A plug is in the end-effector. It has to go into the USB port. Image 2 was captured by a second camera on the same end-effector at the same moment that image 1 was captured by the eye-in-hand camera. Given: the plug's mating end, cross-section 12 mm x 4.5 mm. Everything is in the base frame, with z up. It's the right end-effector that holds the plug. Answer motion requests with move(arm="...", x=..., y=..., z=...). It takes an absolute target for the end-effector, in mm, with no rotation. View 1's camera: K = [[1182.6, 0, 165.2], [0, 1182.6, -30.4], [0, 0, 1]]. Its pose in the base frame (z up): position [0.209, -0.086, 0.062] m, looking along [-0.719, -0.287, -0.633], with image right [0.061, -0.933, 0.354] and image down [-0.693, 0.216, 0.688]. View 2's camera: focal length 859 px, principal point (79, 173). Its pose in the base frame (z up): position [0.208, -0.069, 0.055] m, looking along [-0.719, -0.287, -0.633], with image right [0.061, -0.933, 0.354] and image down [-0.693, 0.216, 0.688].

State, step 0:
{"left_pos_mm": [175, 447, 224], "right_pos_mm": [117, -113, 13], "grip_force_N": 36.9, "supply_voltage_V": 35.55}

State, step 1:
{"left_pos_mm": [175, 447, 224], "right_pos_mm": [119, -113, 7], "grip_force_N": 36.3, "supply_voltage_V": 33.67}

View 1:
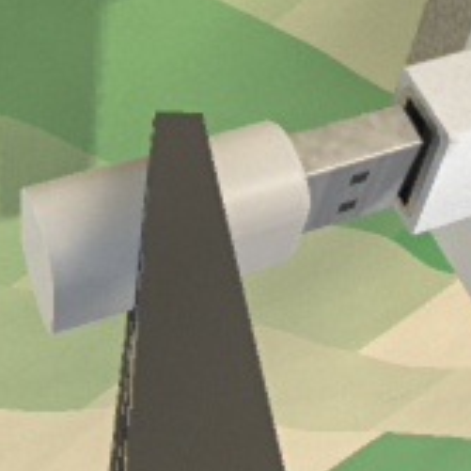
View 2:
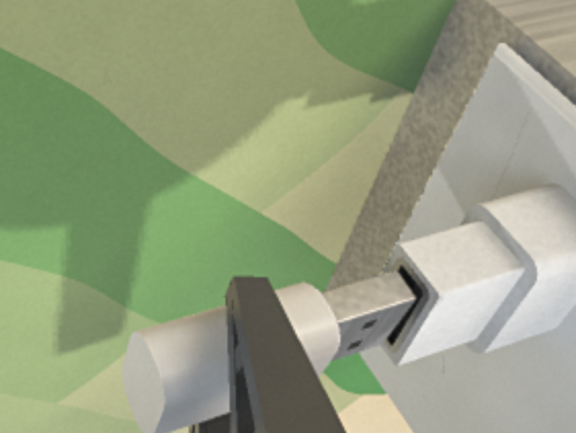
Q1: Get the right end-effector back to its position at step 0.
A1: move(arm="right", x=117, y=-113, z=13)

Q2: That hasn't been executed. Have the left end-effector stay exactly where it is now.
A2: move(arm="left", x=175, y=447, z=224)

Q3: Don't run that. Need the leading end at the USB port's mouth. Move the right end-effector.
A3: move(arm="right", x=119, y=-114, z=7)
